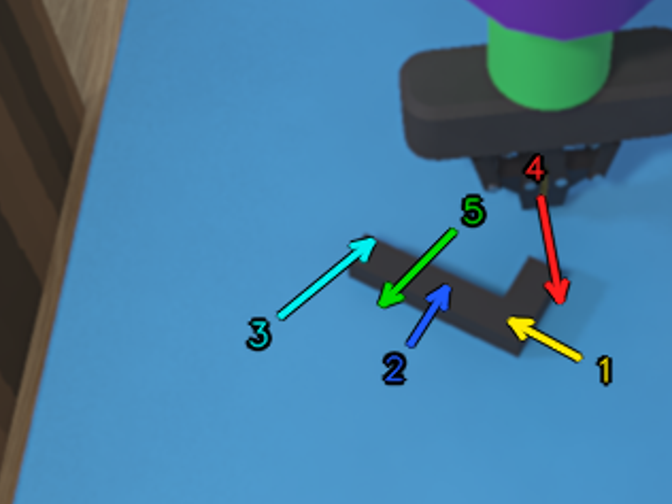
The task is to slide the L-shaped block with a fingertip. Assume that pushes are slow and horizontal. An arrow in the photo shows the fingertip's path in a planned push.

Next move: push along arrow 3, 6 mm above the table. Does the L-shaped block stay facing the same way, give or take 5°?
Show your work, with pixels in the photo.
The push goes from (281, 315) to (371, 241).
In the photo, it goes mostly right.
The center of mass is at (460, 294).
The push's line passes above the center of mass.
Pushing right, above the center of mass, turns it clockwise.
Answer: No
